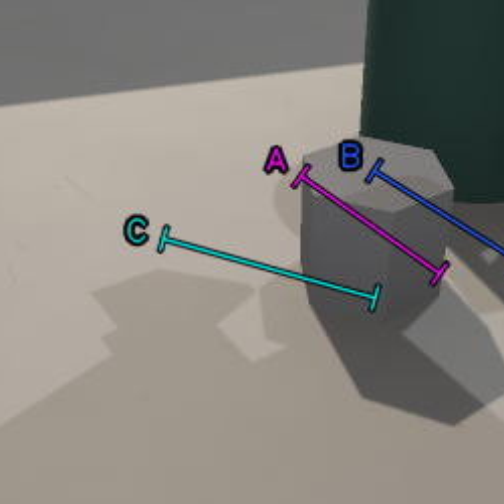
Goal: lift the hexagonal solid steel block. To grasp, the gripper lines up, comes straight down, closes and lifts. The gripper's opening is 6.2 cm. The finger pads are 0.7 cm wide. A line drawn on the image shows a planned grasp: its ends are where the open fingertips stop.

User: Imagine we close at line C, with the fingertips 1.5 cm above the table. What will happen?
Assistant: The fingers miss it, and close on air.
